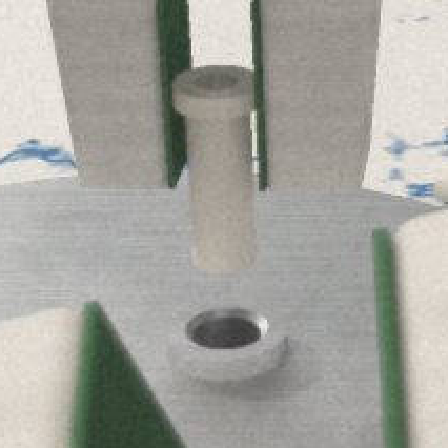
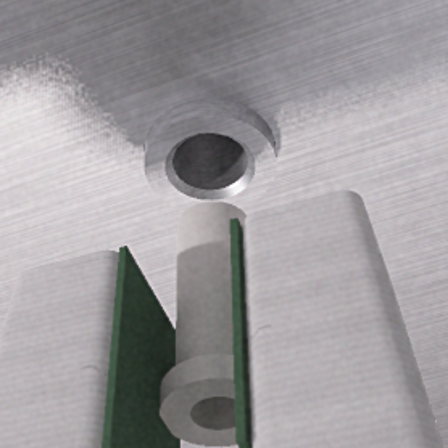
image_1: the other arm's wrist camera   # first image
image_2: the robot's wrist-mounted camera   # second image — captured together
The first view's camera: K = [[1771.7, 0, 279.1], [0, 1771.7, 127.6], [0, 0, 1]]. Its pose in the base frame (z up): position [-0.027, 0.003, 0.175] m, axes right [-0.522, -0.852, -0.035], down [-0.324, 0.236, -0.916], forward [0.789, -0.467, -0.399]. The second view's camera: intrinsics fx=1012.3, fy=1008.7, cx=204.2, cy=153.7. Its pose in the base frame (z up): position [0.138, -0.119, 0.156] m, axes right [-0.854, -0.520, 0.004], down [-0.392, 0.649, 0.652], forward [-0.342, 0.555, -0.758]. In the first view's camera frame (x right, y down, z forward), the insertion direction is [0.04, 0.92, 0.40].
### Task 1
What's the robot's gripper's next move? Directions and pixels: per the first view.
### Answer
It's lined up and straight, so slide it straight in.
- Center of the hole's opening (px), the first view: x=226, y=328
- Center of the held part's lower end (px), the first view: x=225, y=258
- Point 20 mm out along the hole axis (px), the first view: x=216, y=141
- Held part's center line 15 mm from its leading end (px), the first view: x=218, y=115
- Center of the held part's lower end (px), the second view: x=213, y=227
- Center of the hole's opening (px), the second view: x=210, y=167
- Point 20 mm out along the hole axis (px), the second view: x=212, y=344
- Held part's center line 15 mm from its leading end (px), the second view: x=217, y=374
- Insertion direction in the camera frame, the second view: [0.00, -0.65, 0.76]
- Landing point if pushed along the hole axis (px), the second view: x=212, y=166
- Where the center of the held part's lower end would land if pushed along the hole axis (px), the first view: x=228, y=328
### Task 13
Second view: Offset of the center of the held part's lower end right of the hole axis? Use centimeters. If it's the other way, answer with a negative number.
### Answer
+0.02
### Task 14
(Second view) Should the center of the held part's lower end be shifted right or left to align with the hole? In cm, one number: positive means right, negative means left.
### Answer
-0.02
